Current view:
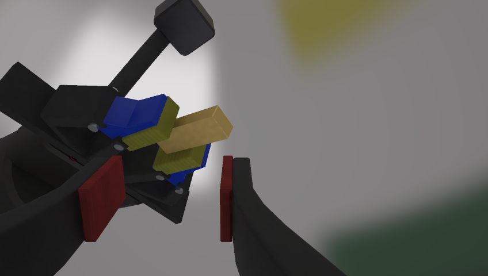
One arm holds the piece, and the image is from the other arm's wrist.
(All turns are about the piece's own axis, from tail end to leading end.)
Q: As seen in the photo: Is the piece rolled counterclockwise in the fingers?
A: no
